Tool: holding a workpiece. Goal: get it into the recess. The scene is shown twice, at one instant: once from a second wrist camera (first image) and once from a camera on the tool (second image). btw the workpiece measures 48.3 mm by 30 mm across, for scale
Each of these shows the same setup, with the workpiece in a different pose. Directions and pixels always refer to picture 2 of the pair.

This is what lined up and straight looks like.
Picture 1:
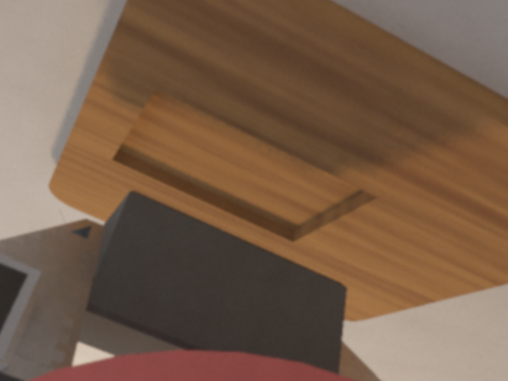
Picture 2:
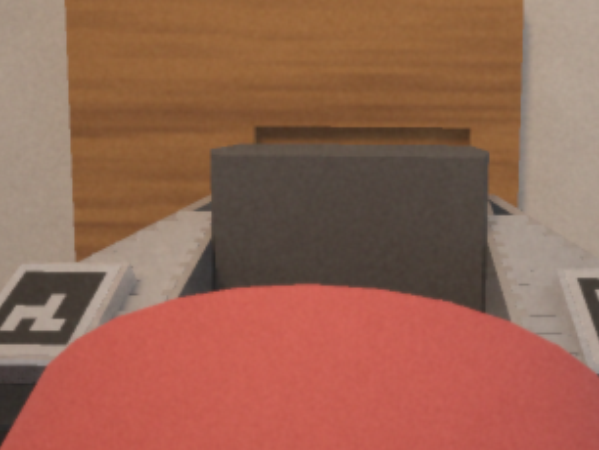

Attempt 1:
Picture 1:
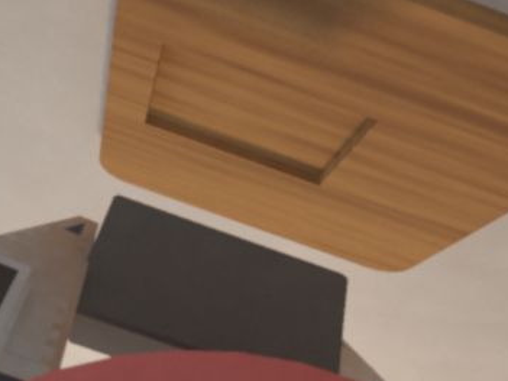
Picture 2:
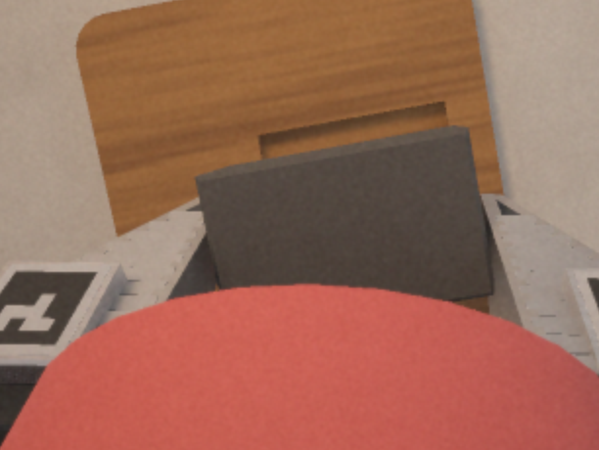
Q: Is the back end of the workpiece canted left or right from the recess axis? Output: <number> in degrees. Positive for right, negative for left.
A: 0
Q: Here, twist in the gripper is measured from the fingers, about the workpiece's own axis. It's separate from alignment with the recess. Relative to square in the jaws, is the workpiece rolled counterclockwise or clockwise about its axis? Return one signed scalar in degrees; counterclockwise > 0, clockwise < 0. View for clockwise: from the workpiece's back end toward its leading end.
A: 11
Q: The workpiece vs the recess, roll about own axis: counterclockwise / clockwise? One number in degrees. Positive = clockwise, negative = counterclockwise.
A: 0
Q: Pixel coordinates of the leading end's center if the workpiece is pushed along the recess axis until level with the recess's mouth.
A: (363, 188)

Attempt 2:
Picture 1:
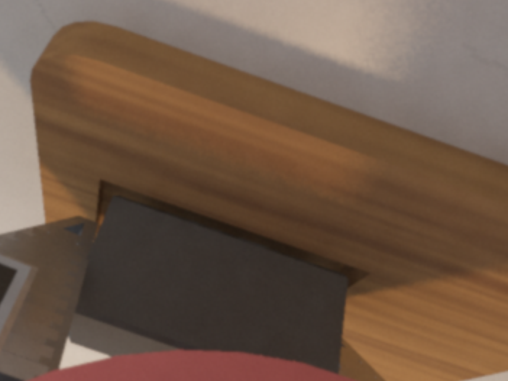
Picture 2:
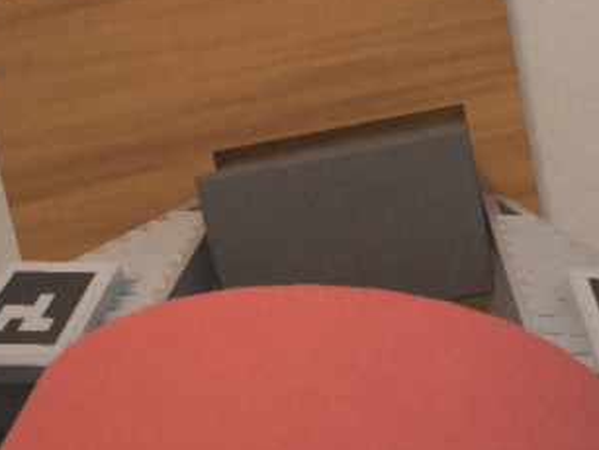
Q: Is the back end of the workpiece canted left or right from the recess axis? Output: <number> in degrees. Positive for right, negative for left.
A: 0
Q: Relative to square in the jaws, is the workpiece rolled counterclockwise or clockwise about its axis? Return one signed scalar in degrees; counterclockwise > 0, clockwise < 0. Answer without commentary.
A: 11
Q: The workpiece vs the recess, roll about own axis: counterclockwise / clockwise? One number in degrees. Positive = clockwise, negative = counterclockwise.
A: 0
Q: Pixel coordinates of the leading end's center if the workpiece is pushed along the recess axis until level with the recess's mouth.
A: (354, 213)

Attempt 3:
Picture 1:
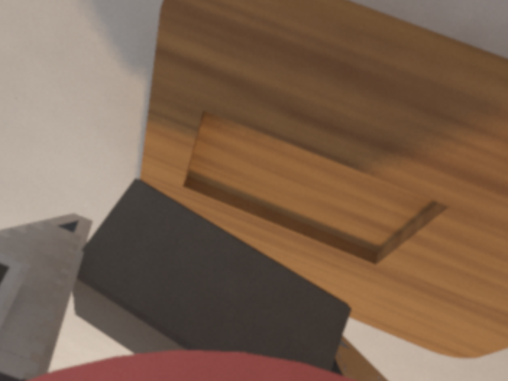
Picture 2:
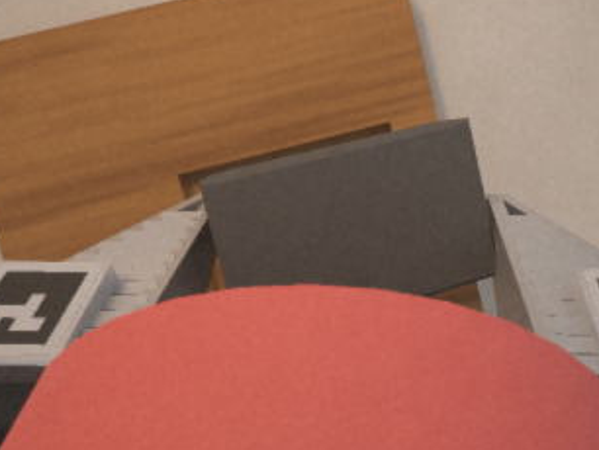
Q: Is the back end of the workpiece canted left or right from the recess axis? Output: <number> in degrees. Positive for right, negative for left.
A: 9
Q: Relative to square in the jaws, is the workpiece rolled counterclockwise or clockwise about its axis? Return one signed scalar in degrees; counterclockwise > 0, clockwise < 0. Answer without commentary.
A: 14
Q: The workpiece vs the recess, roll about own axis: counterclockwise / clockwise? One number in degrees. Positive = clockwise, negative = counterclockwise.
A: 1
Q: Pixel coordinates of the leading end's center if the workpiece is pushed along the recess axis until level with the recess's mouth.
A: (343, 200)
